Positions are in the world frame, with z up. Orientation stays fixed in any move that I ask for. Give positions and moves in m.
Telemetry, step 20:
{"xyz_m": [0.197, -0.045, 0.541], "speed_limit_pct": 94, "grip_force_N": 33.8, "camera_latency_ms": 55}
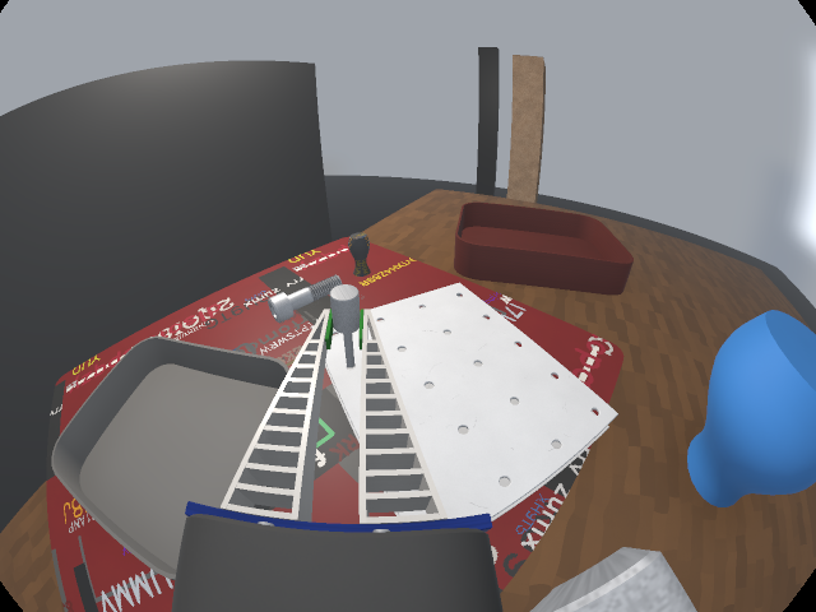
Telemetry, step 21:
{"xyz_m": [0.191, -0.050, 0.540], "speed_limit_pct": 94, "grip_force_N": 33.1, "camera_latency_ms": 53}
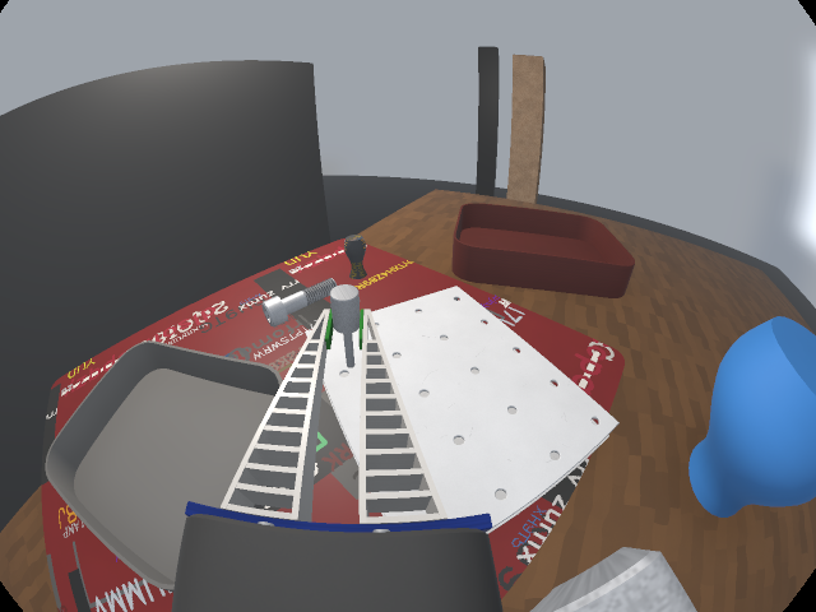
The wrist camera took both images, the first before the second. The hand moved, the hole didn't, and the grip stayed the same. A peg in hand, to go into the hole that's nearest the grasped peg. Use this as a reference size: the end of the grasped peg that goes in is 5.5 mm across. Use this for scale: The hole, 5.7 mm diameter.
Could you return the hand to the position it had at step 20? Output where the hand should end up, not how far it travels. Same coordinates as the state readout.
[0.197, -0.045, 0.541]
